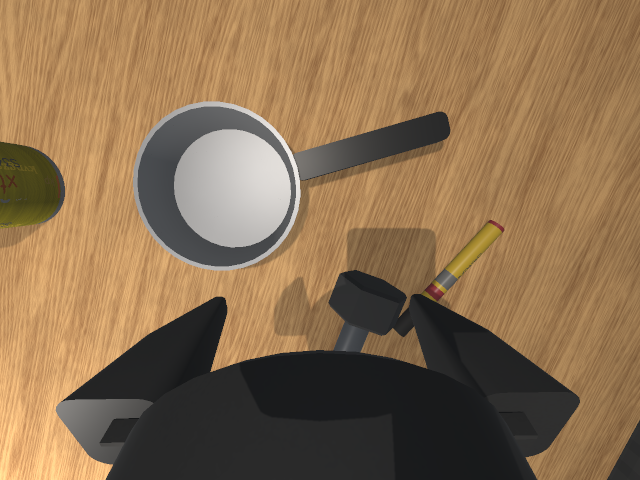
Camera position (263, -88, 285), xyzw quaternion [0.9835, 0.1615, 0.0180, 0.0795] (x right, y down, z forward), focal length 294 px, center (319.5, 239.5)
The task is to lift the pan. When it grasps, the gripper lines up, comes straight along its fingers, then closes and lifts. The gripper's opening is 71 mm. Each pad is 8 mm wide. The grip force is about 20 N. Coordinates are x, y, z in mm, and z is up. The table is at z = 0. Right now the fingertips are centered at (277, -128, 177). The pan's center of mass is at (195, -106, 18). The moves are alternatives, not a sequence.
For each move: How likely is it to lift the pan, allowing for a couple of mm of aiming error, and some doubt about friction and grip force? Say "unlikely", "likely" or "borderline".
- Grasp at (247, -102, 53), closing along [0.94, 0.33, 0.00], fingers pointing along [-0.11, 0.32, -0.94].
unlikely
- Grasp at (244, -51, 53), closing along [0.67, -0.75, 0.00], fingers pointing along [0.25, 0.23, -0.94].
unlikely
